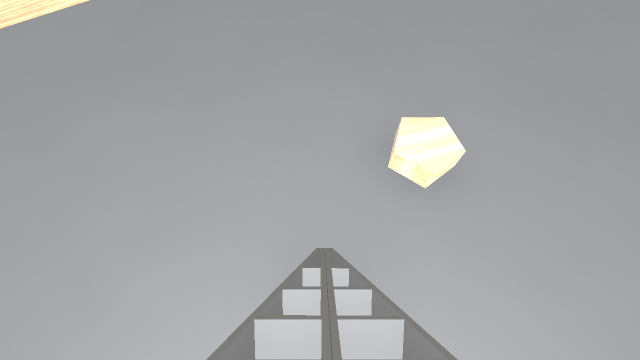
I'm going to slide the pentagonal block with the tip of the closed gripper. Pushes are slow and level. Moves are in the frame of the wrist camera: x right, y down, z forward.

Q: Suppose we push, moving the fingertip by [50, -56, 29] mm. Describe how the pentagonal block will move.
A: It slides, and turns clockwise by about 40° (seen from above).
